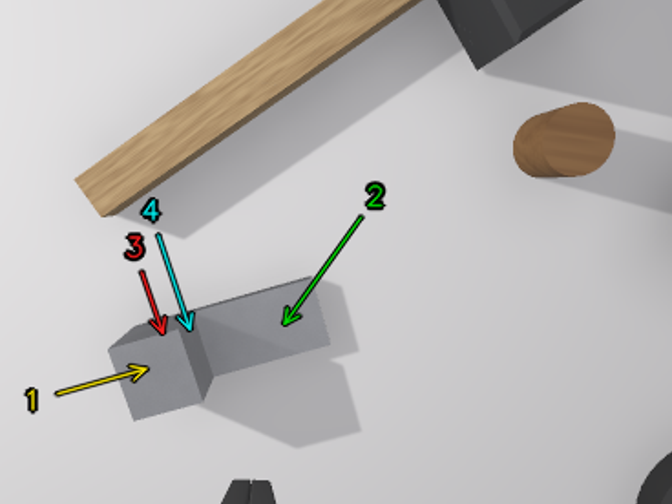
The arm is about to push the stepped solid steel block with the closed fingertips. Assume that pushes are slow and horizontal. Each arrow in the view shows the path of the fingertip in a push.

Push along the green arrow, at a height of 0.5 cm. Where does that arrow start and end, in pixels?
From (361, 217) to (284, 323)

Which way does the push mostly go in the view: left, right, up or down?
down

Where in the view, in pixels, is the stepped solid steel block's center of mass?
(193, 351)

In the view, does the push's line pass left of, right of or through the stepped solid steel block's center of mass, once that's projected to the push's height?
Right of it

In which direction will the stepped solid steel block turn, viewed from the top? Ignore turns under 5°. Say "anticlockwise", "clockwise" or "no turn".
clockwise
